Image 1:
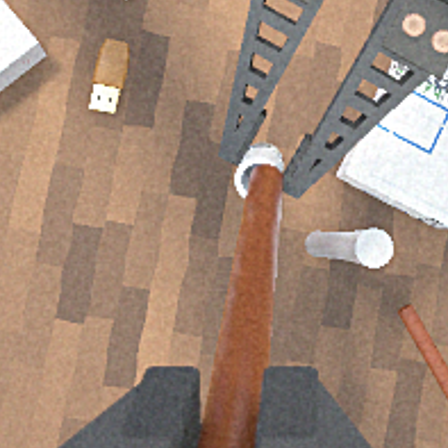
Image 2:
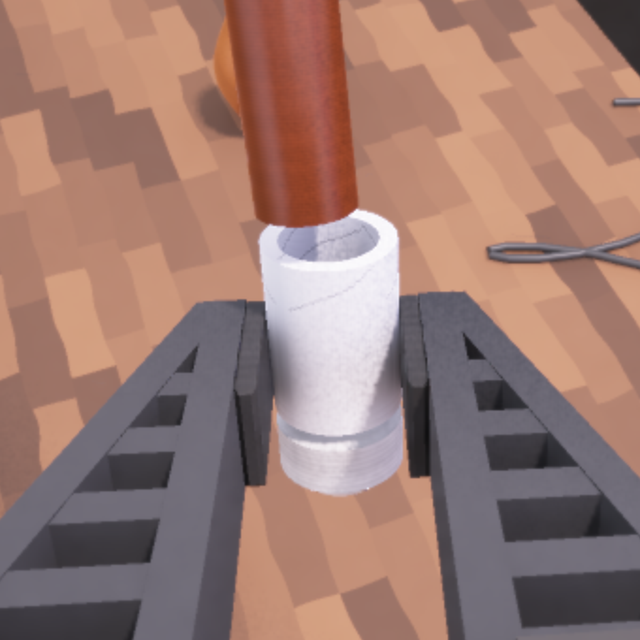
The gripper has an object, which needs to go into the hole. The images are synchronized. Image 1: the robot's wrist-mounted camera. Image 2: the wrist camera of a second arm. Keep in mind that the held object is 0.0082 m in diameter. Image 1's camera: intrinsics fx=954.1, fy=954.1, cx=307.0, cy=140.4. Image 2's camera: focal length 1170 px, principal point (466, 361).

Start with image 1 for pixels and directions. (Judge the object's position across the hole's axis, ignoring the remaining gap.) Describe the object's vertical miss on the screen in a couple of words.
Too far up
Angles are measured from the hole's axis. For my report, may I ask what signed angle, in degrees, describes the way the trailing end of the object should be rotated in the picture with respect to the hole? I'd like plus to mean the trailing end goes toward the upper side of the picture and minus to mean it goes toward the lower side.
+6°
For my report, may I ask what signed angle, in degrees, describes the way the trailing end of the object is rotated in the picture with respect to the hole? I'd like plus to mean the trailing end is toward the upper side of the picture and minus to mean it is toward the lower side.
-6°
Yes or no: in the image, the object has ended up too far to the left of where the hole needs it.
No
